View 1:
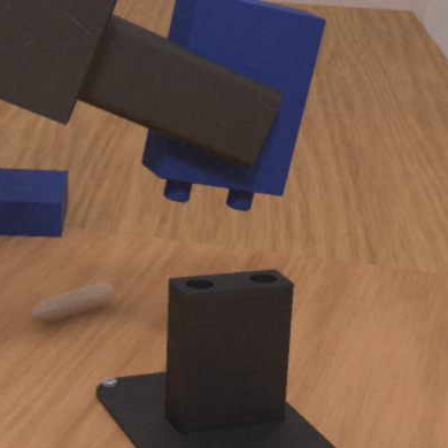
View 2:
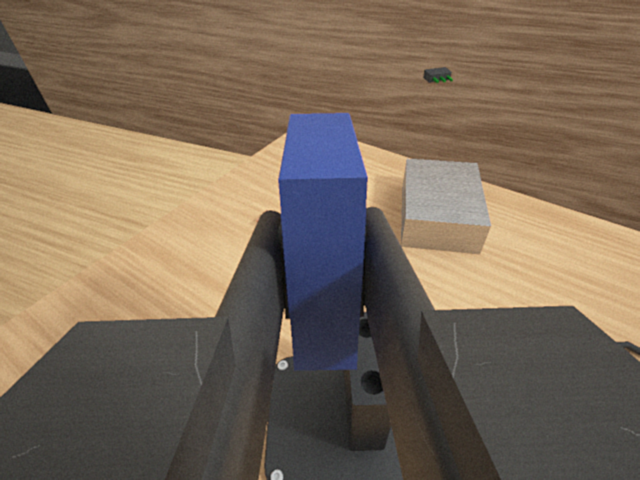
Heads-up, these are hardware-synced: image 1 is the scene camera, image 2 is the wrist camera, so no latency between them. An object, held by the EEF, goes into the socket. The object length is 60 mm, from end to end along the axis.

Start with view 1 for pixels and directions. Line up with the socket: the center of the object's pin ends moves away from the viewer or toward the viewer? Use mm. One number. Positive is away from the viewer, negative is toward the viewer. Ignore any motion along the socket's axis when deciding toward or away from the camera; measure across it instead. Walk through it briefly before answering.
View 1: bottom at x=207, y=203, socket at x=231, y=281
View 2: bottom at x=323, y=330, socket at x=369, y=353
Let g be the gap along the axis, d the offset away from view 1's camera, and s the offset to the right in view 1
s ≈ -8.4 mm
In view 1 it looks 22.8 mm out along the axis: 0.94 g + 0.33 d = 22.8
In view 2 it looks -14.5 mm across the axis (right is positive): -0.98 d + 0.18 s = -14.5
Solving: g = 19.6 mm, d = 13.3 mm
Final answer: -13.3
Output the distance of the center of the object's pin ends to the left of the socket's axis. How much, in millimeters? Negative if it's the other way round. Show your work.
Bottom at x=207, y=203, socket at x=231, y=281
Gap along the axis ≈ 19.6 mm
Pushed straight in, it lands at x=204, y=265
Its miss has a component of 27.8 px to the left
Scale that way ≈ 3.33 px/mm
Offset = 27.8 / 3.33 = 8.3 mm
Final answer: 8.3
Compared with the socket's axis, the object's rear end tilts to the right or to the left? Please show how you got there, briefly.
Bottom at x=207, y=203
50 mm back along its center line: x=245, y=36
If it were straight, that would be at x=214, y=32
The difference has a component of 31.5 px to the right
At about 3.51 px/mm, that's 31.5 / 3.51 = 9.0 mm
Its rear end leans asin(9.0 / 50) = 10° that way, so its bottom points to the left
Final answer: Right
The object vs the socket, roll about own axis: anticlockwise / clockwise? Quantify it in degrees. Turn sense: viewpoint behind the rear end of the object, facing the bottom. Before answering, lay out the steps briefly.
Across its bottom, its midline runs from x=163, y=197 to x=248, y=209
Matched to the socket, that would run from x=163, y=197 to x=248, y=209
So it's rolled about 0°
Final answer: 0°
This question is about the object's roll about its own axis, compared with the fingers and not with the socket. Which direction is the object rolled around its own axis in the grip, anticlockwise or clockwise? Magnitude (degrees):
0°
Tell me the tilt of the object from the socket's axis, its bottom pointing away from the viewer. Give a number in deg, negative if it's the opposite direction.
-4
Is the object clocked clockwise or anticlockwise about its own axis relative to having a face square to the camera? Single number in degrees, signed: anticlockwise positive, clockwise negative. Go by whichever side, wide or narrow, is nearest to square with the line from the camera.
25
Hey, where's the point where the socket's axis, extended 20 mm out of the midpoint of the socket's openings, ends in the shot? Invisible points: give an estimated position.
x=234, y=216
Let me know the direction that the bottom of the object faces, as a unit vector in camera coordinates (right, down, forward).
[-0.24, 0.91, 0.34]
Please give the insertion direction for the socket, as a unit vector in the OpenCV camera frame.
[-0.07, 0.91, 0.41]
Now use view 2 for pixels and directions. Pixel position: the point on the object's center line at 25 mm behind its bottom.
x=322, y=265
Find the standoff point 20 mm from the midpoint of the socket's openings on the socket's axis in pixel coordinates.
x=373, y=321
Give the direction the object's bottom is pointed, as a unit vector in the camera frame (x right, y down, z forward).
[0.02, 0.83, 0.55]
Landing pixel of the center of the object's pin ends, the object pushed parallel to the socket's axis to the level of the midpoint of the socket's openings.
x=325, y=361
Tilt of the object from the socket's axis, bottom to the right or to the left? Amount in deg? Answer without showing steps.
0°
